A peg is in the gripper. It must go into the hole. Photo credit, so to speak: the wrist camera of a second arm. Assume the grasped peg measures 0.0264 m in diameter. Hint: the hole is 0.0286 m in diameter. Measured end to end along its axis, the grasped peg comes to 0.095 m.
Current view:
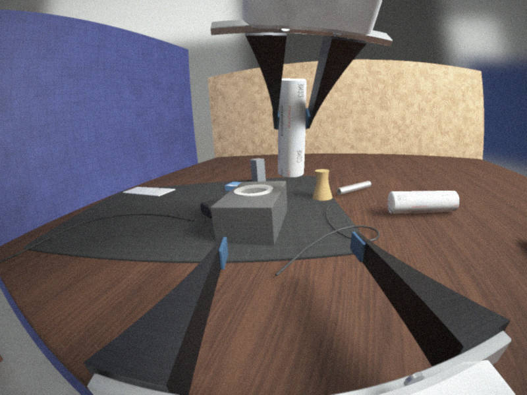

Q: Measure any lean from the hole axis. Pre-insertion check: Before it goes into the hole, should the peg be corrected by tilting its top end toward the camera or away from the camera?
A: Its top end should be tilted 11° away from the camera.
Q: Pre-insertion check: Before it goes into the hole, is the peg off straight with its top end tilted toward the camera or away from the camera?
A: Its top end is tilted 11° toward the camera.
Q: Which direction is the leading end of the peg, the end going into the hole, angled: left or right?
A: left
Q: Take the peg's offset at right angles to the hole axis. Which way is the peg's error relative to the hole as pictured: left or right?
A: Right
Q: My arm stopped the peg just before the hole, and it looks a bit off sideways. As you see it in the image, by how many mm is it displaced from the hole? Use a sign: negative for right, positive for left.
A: -40.5 mm
